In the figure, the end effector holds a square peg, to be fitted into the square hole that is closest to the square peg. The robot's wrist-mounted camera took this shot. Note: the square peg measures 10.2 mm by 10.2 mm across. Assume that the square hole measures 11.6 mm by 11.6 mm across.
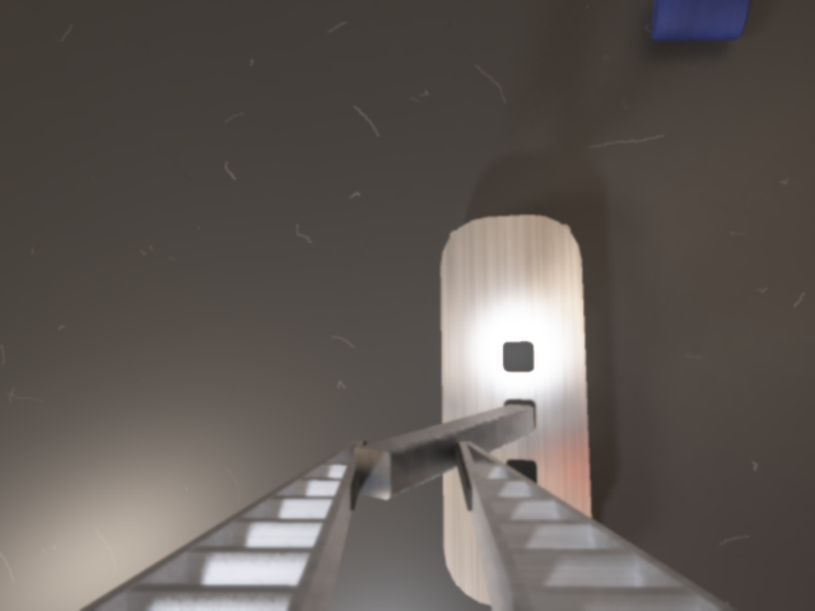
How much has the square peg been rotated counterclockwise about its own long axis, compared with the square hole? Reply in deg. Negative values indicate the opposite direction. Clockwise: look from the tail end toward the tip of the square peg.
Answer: -1

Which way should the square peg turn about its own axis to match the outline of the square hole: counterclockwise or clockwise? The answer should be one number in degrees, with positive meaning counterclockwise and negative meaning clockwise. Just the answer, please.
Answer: 1

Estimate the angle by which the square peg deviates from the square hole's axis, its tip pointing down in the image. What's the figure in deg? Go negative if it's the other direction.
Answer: -1

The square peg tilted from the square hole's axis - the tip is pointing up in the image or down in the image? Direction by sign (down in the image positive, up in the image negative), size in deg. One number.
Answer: -1

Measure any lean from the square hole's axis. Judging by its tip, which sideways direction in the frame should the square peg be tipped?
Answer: Left

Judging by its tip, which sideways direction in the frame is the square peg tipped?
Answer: Right
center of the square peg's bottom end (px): (520, 419)
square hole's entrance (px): (519, 415)
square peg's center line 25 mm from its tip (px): (491, 429)
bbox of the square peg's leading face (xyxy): [506, 404, 534, 435]
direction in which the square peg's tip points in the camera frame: [0.55, 0.06, 0.83]

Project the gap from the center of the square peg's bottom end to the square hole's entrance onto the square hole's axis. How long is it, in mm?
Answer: Can't tell exactly from nearly end-on: probably 0 to 18 mm. A look from the side would help.
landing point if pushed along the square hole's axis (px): (520, 415)
